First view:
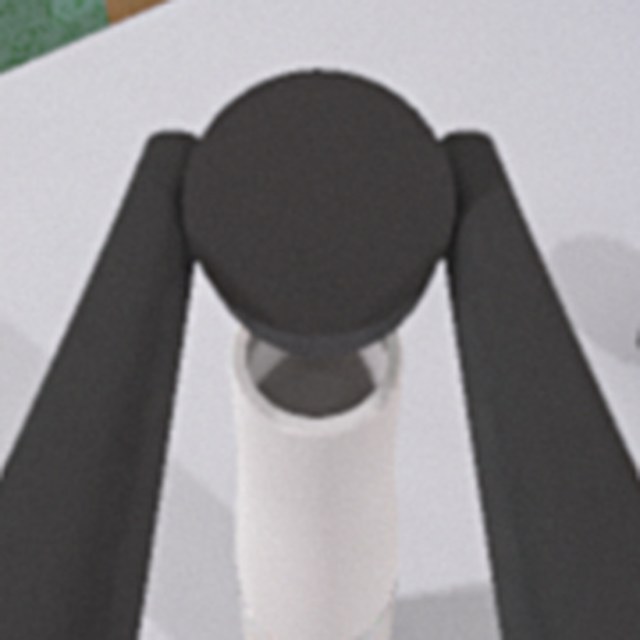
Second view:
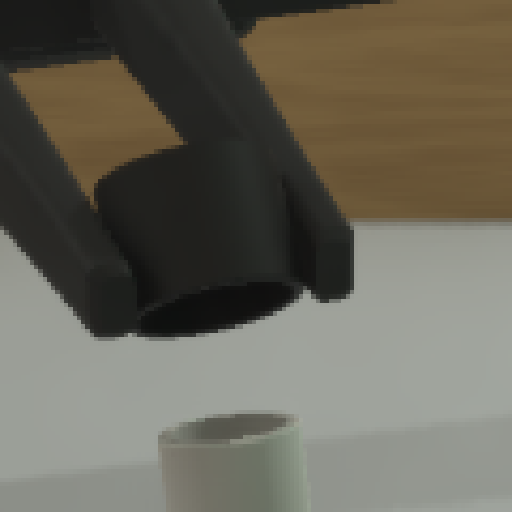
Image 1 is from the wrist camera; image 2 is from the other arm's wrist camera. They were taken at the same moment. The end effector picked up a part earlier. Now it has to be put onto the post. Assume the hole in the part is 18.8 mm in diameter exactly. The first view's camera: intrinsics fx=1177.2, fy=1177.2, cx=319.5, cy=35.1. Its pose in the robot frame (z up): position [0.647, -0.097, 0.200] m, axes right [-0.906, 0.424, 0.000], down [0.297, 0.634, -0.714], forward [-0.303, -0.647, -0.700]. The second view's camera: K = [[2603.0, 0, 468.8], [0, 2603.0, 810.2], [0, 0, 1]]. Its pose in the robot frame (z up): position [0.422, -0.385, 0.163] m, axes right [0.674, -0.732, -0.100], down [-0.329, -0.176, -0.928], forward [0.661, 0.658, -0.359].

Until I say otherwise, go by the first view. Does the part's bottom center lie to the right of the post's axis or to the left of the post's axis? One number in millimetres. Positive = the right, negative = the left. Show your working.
Bottom at (321,237), post at (316,352)
Gap along the axis ≈ 14.6 mm
Pushed straight on, it lands at (320,323)
Its miss has a component of 4.4 px to the right
Scale that way ≈ 10.08 px/mm
Offset = 4.4 / 10.08 = 0.4 mm
=> 0.4
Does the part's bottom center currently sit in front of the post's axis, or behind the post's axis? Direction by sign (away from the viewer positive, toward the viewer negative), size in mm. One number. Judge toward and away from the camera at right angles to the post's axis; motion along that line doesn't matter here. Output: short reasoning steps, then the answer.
The first view: bottom at (321,237), post at (316,352)
The second view: bottom at (216,309), post at (228,427)
Let g be the gap along the axis, d the offset away from the first view's camera, and s the offset to the right in the first view
s ≈ 0.4 mm
In the first view it looks 10.2 mm out along the axis: 0.51 g + 0.86 d = 10.2
In the second view it looks 13.6 mm out along the axis: 0.98 g - 0.2 d - 0.06 s = 13.6
Solving: g = 14.6 mm, d = 3.2 mm
=> 3.2
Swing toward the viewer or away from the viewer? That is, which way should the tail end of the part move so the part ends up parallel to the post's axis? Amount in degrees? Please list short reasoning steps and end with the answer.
If it were straight, the part would be seen about 36° from end-on
It's seen about 11° from end-on
Its tail end leans 36 - 11 = 25° toward the viewer, so its bottom points away from the viewer
=> 25 deg away
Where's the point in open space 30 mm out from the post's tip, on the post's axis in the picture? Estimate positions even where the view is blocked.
(315,156)
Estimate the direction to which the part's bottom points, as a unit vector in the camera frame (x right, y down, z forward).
[0.01, 0.36, 0.93]
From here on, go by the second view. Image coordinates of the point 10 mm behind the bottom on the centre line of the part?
(196,226)
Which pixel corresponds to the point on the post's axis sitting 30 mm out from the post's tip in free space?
(193,171)
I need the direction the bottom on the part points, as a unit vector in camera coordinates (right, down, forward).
[0.24, 0.97, -0.05]
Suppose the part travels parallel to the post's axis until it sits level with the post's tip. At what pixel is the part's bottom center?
(232,433)
